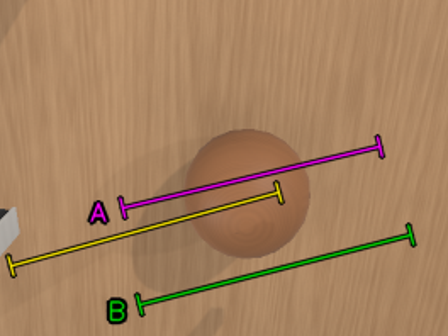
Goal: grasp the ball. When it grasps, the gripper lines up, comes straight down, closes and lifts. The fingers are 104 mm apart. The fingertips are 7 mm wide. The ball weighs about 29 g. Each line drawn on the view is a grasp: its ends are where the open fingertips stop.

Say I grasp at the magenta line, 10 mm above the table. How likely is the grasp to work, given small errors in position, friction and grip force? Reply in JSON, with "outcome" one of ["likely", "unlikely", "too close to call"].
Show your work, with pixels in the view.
Open fingertips: (122, 208) and (379, 146)
Way in: clear.
The fingers overlap it by 36 mm from their tips.
Width at the pads: 45 mm
Once gripped, the pads press on it head-on.
Weight: about 29 g
Center of mass: (246, 191), 2 mm horizontally from the middle of where it's gripped
The pads can hold that.
Answer: {"outcome": "likely"}
